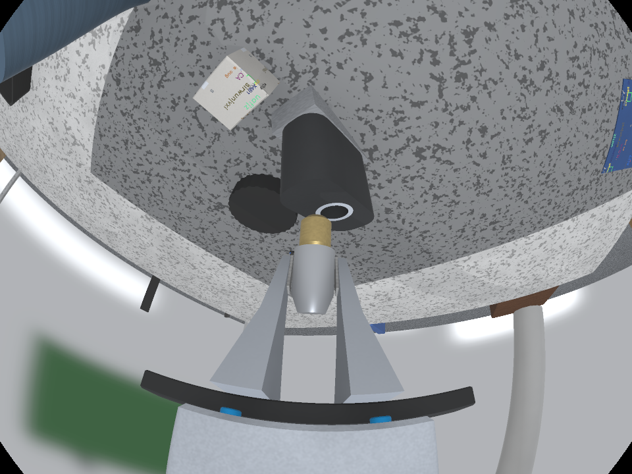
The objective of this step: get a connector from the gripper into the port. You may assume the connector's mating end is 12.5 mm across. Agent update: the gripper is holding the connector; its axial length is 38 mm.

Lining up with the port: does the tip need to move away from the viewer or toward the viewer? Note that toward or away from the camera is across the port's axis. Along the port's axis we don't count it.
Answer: Away

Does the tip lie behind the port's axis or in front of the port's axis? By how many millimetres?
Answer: In front, 8.7 mm

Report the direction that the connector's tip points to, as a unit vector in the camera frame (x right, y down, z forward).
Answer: [0.05, -0.92, 0.38]

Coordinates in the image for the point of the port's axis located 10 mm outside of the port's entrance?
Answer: [336, 232]

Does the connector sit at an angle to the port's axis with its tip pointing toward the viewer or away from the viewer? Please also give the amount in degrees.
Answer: Away, 0.7°

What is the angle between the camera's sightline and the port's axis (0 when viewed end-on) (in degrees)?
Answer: 62.0°

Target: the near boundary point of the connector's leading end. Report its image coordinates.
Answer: [315, 214]

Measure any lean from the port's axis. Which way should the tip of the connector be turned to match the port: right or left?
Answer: Left

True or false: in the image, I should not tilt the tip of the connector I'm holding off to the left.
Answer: False

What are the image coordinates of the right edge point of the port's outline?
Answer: [348, 211]

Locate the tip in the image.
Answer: [316, 219]

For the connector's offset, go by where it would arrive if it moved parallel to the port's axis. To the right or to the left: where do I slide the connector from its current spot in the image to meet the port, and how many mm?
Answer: To the right, 8.0 mm

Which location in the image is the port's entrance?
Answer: [334, 212]

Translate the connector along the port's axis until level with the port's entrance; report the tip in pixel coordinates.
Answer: [315, 204]

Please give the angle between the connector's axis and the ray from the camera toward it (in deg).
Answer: 63.1°

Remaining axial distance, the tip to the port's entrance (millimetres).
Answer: 7.1 mm
